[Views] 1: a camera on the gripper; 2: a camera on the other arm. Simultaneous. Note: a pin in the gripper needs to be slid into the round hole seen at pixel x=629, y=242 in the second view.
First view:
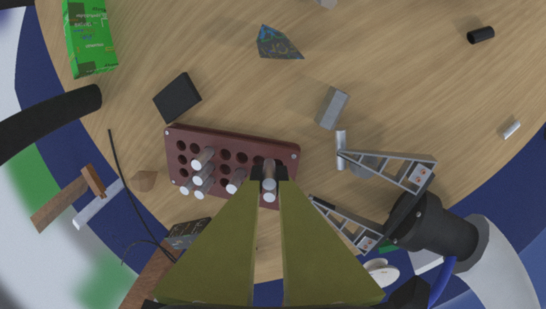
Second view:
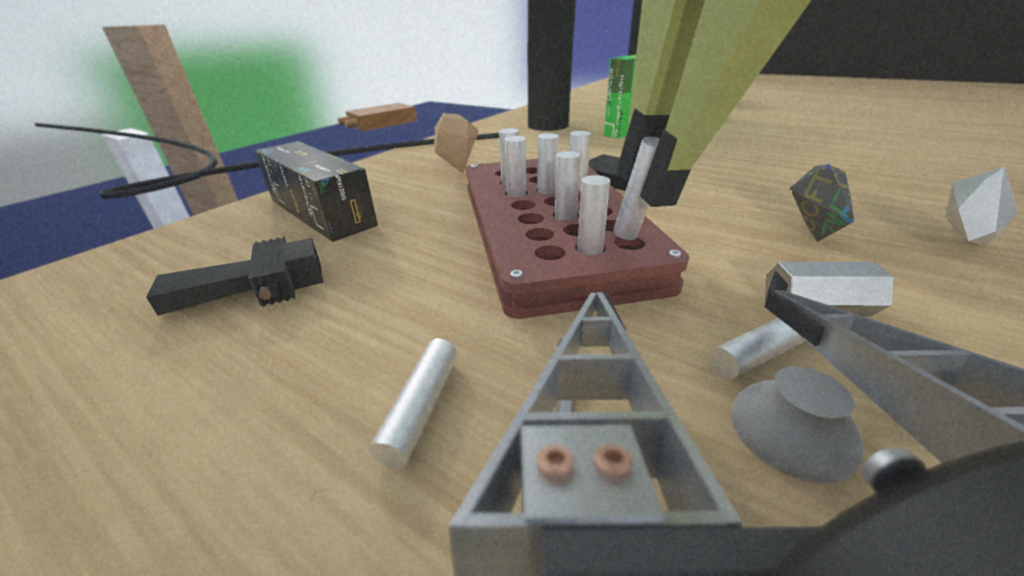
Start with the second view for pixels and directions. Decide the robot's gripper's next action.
Tilt the pin's rear end 10° left and 5° farther from the camera, pivoting on its tip. Shift the pin 2.1 mm right and 6.3 mm closer to the camera. Then push it straight in.
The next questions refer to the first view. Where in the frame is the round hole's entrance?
(276, 164)
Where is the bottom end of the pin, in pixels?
(269, 163)
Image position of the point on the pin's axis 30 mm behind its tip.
(269, 178)
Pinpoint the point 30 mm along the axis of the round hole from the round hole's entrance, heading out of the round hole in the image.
(270, 183)
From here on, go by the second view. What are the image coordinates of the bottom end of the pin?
(625, 232)
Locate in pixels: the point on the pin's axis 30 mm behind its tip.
(649, 164)
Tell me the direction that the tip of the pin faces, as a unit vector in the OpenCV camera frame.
[-0.11, 0.74, 0.66]
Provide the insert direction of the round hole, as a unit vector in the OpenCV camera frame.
[0.03, 0.83, 0.55]
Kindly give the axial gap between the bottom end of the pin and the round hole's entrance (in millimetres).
1.1 mm
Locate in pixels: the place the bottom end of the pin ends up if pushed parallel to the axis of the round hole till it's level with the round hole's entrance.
(625, 235)
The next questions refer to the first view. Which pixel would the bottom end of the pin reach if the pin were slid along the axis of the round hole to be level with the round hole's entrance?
(269, 162)
